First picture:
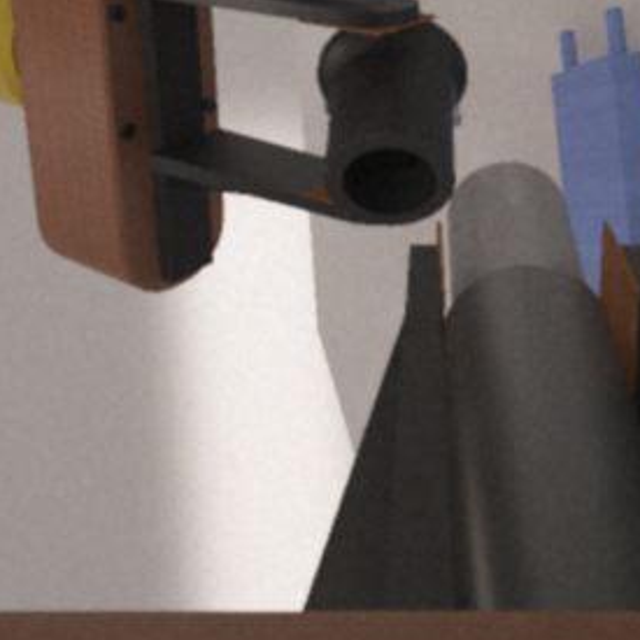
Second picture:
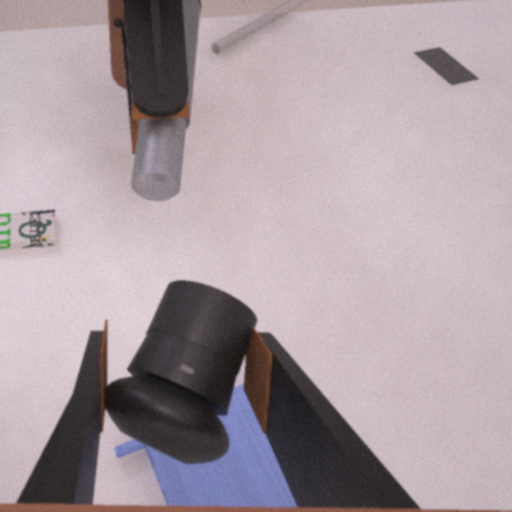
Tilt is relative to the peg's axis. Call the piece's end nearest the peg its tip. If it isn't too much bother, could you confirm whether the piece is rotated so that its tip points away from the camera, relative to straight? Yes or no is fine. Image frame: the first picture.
Yes

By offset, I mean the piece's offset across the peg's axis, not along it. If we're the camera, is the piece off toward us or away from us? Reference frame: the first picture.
away from us

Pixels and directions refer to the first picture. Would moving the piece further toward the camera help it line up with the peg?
Yes

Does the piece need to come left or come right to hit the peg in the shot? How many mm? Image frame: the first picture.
Right, 22.9 mm

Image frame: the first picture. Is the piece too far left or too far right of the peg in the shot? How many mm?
Left, 22.9 mm

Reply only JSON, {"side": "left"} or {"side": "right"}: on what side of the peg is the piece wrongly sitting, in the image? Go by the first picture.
{"side": "left"}
